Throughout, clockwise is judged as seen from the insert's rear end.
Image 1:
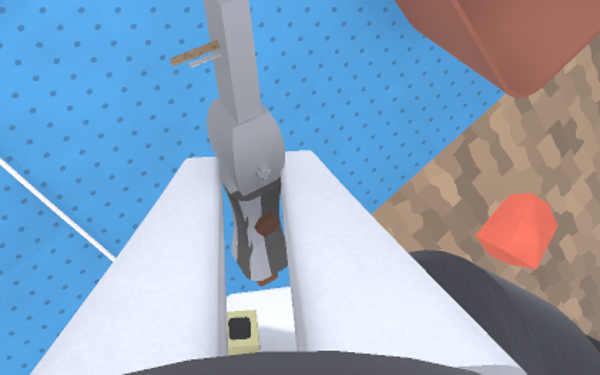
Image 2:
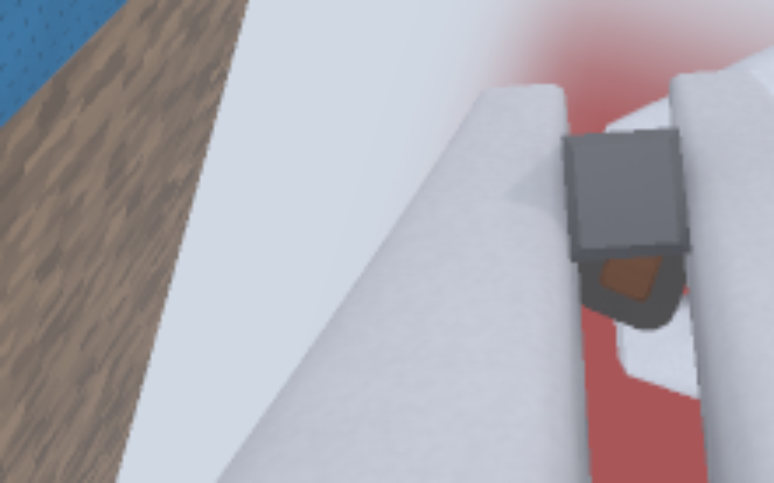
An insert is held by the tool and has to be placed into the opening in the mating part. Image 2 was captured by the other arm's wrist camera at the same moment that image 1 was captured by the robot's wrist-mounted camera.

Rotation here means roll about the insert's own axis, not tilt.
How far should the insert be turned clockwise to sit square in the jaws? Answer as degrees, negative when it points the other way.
+25.3
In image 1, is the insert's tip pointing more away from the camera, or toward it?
Away
